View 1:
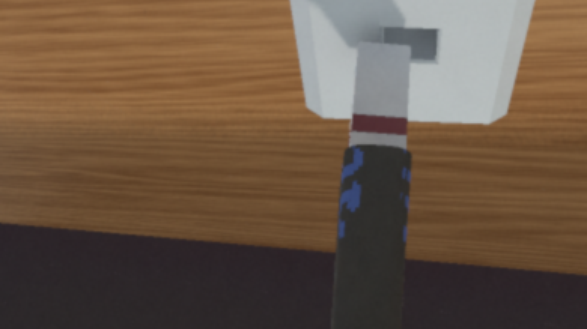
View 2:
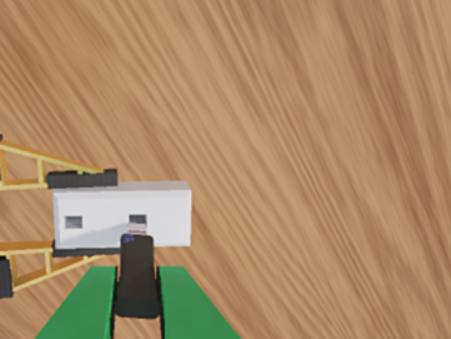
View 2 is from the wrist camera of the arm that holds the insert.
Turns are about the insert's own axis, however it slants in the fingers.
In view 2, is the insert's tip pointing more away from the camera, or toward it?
Away

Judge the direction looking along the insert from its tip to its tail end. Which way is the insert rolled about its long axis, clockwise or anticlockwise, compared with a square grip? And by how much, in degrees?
Anticlockwise, 4.5 degrees
